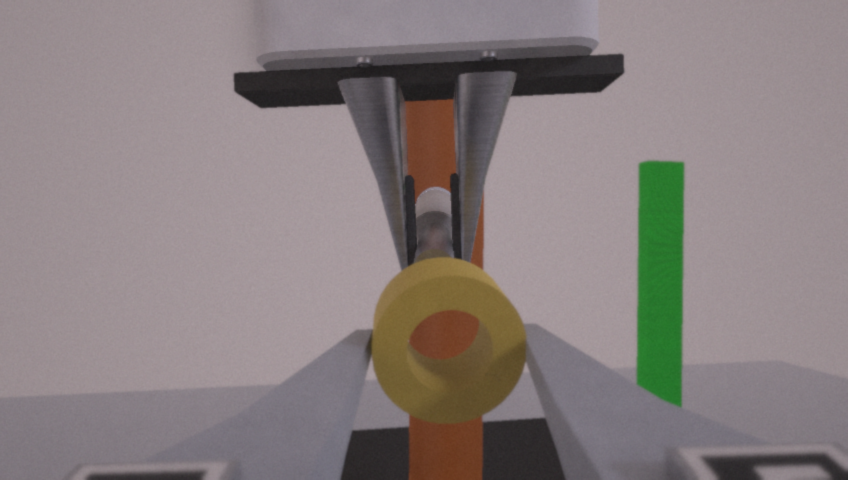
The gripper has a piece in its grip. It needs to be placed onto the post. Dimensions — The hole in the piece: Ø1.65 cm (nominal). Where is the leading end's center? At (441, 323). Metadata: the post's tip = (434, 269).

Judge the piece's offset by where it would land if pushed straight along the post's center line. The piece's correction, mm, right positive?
-1.8 mm
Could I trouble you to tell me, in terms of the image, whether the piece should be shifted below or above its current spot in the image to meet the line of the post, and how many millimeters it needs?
Above, 5.0 mm
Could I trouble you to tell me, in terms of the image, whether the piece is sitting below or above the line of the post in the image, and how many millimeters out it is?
Below, 5.0 mm
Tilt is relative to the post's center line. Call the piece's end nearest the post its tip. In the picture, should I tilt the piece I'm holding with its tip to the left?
No
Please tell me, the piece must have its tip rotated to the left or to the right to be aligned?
To the right.
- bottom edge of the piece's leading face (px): (441, 387)
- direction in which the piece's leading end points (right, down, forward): [-0.07, -0.19, 0.98]
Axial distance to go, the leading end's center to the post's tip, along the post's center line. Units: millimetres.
Can't tell exactly when looking along the axis: roughly 22 to 38 mm. A look from the side would help.
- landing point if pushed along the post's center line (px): (440, 287)
